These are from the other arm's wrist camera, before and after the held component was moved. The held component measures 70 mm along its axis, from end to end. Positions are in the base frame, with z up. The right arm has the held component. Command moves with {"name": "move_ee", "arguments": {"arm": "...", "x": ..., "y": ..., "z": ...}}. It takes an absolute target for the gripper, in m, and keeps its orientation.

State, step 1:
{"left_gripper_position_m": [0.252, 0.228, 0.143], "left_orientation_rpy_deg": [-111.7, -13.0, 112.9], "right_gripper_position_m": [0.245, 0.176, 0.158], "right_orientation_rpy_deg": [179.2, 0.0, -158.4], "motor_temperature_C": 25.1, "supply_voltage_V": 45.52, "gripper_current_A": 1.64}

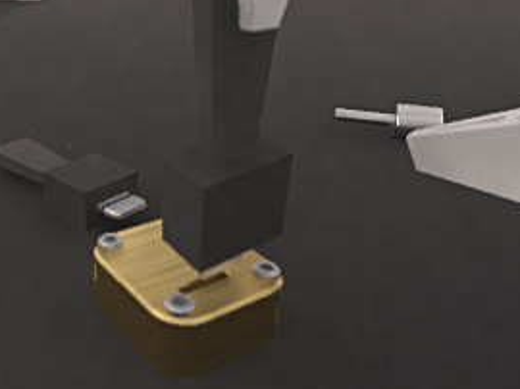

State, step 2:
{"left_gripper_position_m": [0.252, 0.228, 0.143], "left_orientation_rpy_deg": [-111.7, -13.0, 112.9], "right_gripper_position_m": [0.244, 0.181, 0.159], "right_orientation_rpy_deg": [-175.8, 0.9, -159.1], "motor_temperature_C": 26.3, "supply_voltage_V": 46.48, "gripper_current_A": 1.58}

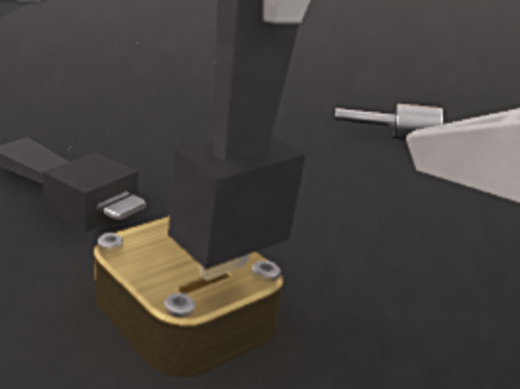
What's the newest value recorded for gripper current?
1.58 A

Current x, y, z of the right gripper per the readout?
[0.244, 0.181, 0.159]

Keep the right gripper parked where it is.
{"name": "move_ee", "arguments": {"arm": "right", "x": 0.244, "y": 0.181, "z": 0.159}}
